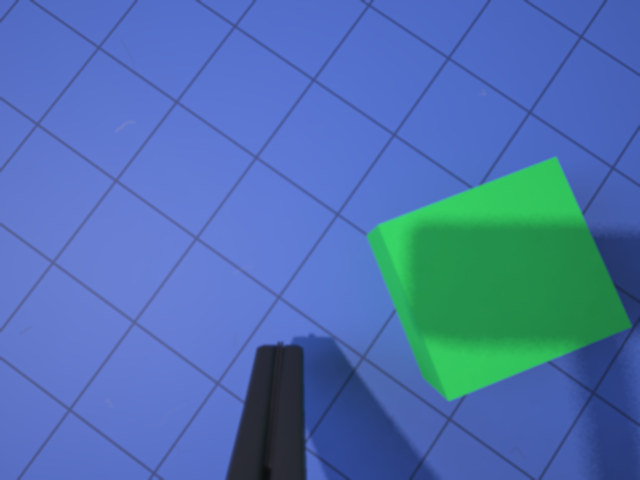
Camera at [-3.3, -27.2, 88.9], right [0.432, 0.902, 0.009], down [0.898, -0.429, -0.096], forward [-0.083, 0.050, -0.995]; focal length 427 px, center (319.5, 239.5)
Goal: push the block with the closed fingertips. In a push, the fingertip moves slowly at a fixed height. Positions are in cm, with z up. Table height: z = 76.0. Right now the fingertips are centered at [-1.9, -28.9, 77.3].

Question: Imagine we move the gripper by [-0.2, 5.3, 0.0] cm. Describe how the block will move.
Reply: It slides, and turns clockwise by about 15° (seen from above).
